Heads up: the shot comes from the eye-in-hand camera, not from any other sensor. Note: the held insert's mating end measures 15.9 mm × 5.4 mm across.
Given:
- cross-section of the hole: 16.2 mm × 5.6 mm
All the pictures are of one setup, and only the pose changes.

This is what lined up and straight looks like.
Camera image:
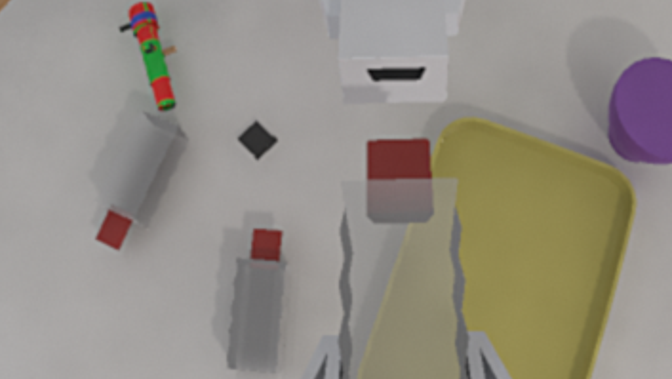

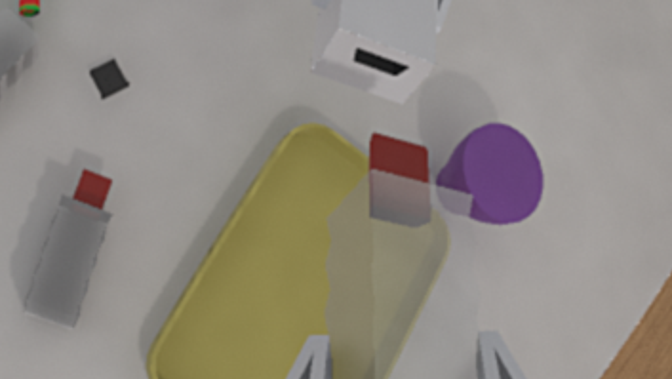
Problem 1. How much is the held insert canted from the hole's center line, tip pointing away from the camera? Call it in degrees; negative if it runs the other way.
-1.9
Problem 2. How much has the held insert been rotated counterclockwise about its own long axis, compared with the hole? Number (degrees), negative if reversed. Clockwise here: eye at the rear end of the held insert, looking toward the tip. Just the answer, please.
0.1

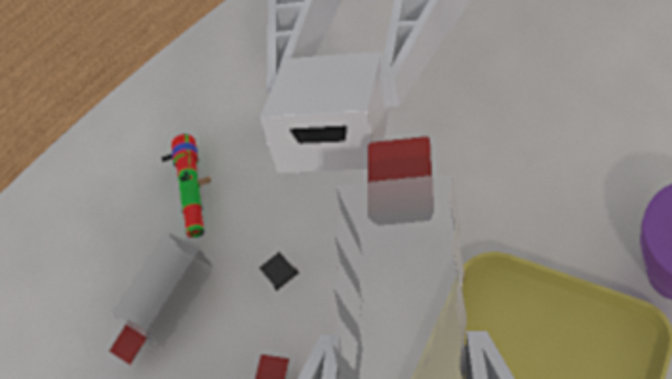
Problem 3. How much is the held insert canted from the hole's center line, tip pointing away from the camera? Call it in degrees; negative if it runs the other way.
-15.0
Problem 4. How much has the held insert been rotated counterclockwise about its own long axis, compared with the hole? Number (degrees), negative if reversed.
0.8

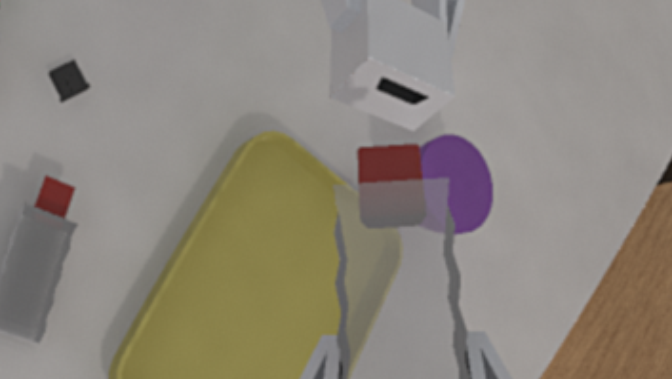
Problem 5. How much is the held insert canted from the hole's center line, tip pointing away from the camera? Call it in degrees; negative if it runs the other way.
1.6
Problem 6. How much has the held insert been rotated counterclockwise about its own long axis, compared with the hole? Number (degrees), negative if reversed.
36.6

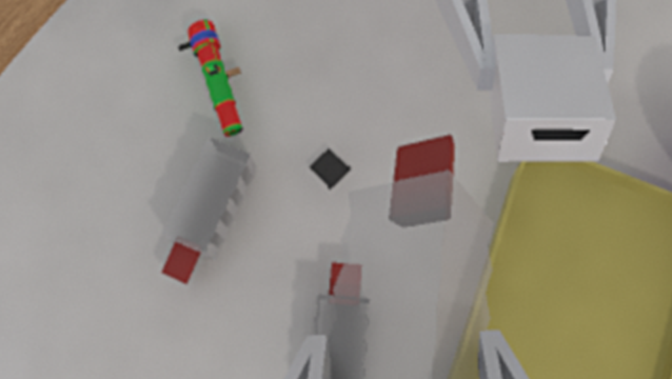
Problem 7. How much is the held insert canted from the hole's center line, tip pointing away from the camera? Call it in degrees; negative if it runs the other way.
1.4
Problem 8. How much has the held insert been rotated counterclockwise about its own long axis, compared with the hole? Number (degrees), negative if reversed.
28.6

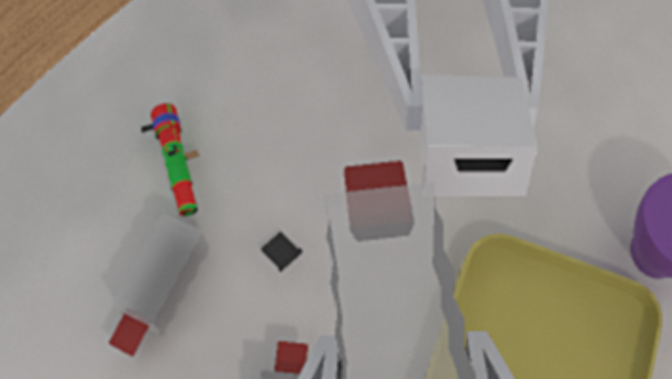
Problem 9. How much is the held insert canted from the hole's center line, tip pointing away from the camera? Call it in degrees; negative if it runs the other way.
-1.2
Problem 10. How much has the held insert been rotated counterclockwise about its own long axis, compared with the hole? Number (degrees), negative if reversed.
2.8

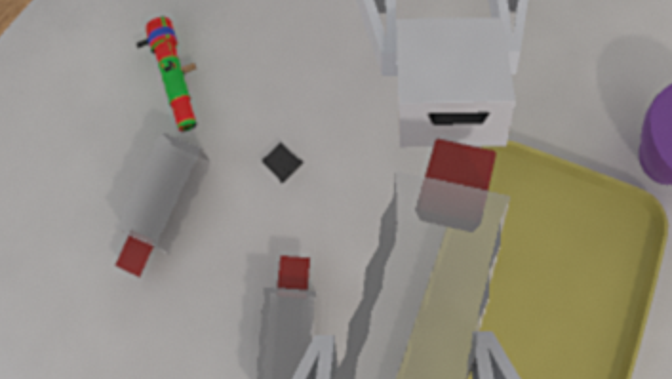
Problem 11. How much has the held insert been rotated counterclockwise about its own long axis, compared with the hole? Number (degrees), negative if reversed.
0.0

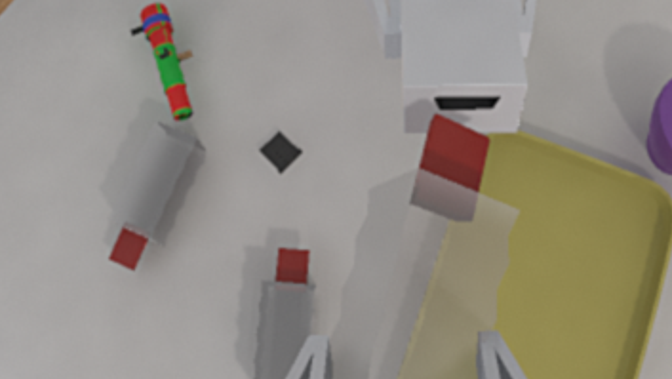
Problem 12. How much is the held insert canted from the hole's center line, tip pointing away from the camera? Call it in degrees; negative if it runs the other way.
-10.2
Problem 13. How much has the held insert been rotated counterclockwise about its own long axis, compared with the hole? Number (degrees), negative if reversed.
-28.7
